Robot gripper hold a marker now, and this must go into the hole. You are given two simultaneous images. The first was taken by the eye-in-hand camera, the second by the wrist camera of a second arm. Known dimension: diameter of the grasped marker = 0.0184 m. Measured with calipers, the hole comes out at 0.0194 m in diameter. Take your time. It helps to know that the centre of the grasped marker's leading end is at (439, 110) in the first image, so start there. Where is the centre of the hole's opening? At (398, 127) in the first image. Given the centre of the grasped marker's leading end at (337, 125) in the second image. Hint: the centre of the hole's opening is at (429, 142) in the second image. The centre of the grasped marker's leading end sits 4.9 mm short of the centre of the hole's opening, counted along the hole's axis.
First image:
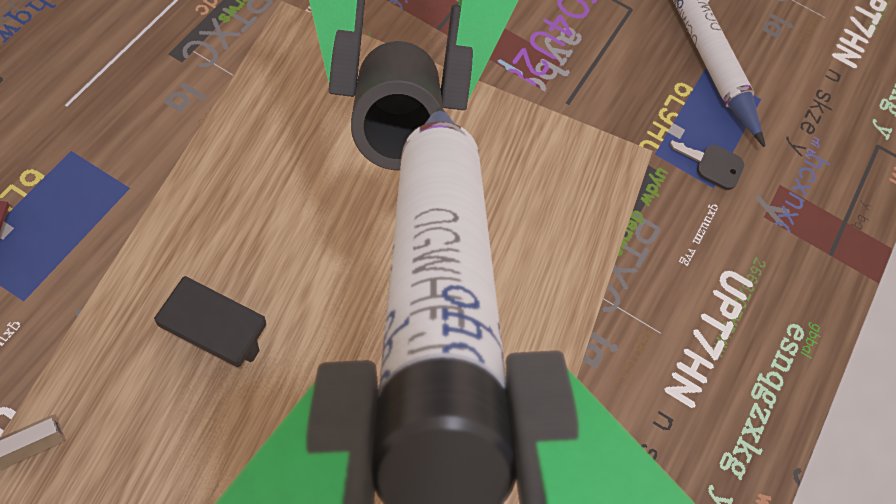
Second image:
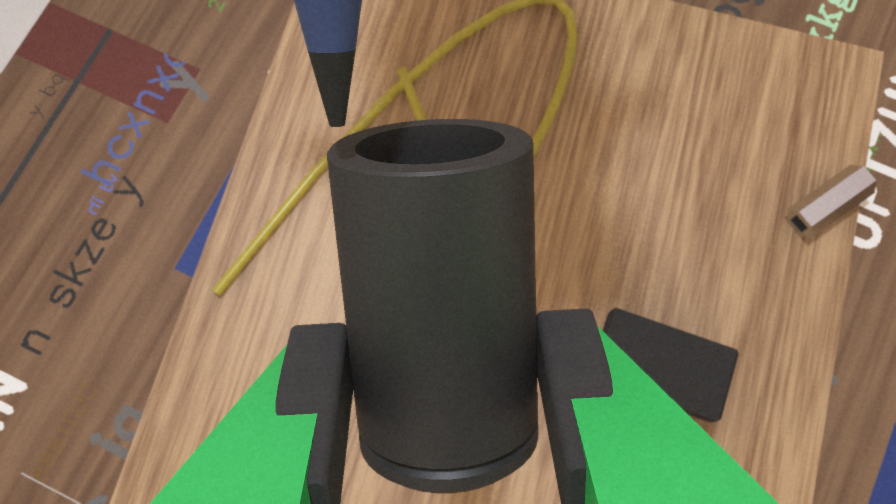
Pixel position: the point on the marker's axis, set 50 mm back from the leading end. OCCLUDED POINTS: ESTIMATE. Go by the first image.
(440, 182)

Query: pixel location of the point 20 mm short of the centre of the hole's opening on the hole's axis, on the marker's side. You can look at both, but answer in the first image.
(397, 152)

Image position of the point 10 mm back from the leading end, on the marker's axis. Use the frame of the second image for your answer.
(331, 39)

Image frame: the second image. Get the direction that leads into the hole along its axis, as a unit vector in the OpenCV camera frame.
[0.06, 0.92, 0.38]

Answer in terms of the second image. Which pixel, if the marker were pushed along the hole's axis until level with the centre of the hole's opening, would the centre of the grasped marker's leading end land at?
(341, 164)

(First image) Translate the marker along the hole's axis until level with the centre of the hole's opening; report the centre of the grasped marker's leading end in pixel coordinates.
(439, 104)

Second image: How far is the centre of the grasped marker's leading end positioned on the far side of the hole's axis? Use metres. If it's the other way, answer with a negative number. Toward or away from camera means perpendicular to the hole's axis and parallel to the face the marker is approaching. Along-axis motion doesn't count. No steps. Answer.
-0.007

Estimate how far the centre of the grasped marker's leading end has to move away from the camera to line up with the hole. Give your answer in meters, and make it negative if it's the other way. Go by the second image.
0.007
